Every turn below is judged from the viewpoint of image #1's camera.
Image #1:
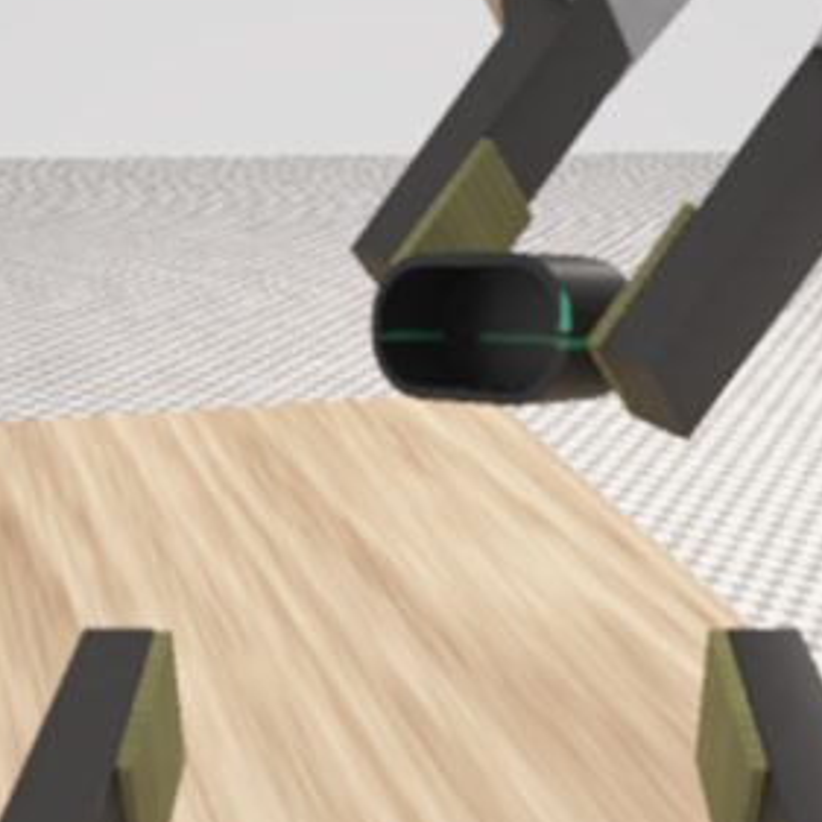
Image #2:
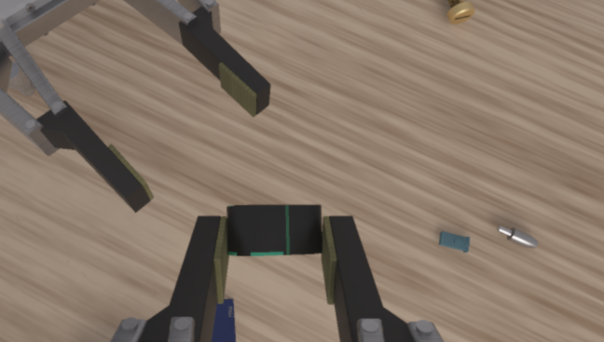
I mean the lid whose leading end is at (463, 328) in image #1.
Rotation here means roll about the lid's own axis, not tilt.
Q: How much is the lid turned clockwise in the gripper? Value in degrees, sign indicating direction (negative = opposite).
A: -17

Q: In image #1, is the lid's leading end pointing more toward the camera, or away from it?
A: Toward

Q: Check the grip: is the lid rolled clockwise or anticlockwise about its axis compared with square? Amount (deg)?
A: 17° anticlockwise
